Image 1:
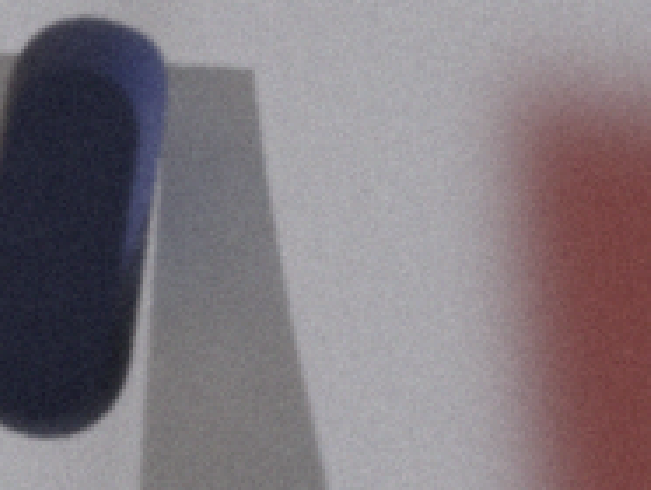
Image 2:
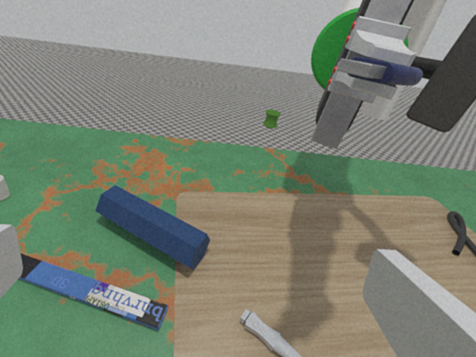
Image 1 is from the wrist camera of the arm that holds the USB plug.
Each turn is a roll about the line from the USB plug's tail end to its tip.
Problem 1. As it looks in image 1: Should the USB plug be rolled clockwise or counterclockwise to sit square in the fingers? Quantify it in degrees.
counterclockwise, 4.3°
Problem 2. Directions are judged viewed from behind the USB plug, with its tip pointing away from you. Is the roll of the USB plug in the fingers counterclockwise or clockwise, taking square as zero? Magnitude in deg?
clockwise, 4.3°
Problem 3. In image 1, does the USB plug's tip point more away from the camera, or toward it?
away
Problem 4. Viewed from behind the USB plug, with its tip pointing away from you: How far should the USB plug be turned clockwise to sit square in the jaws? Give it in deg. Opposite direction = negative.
-4.3
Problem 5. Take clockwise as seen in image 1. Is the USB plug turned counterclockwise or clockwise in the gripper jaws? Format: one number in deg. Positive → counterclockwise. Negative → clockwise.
-4.3
